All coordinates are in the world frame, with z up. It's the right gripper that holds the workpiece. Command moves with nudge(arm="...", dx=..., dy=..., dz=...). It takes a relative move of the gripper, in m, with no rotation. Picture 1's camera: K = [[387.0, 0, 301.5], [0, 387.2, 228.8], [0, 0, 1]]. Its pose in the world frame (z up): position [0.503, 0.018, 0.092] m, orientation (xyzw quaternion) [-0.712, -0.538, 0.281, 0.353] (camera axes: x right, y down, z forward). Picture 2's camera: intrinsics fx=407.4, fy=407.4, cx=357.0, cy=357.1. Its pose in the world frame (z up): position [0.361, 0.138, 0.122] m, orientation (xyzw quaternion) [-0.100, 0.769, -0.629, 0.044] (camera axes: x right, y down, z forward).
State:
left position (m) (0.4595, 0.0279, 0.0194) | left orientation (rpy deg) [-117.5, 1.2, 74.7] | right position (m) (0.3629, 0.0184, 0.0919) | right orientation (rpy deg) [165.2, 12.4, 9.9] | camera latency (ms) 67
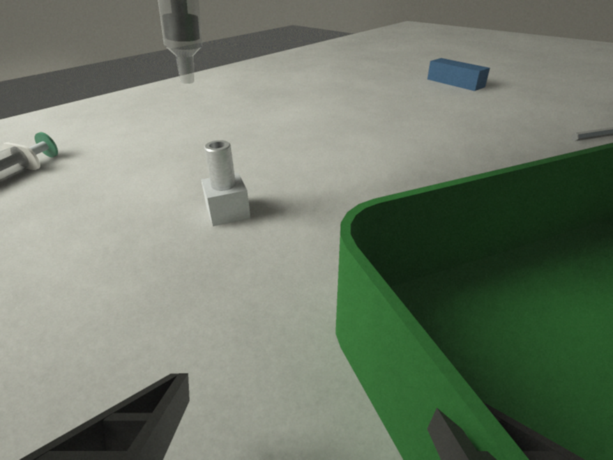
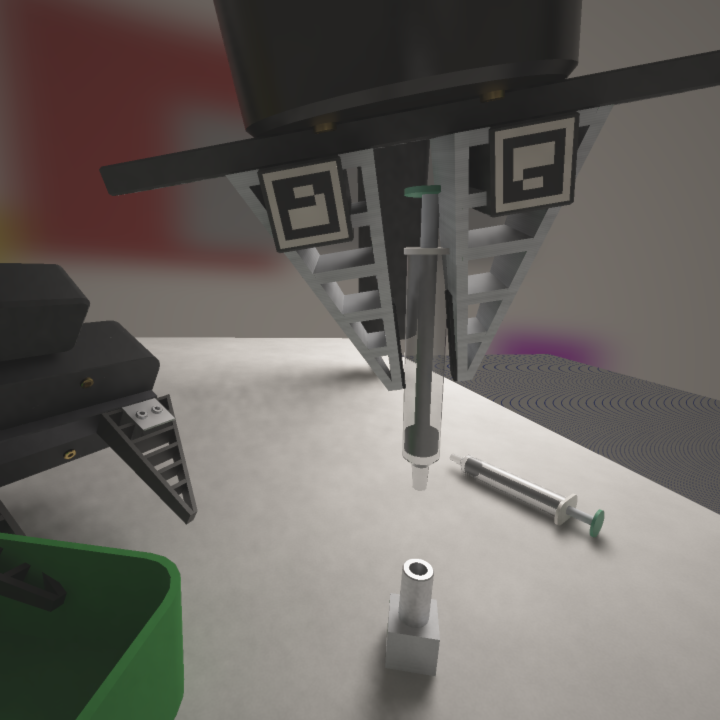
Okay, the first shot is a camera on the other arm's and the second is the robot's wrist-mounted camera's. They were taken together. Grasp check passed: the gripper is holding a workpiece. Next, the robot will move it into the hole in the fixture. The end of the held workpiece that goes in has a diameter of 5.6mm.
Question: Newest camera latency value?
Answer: 67 ms

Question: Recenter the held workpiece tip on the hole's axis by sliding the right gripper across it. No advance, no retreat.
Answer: nudge(arm="right", dx=-0.0022, dy=0.0065, dz=0.0000)

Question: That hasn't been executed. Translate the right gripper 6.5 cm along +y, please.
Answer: nudge(arm="right", dx=0.0000, dy=0.0650, dz=0.0000)
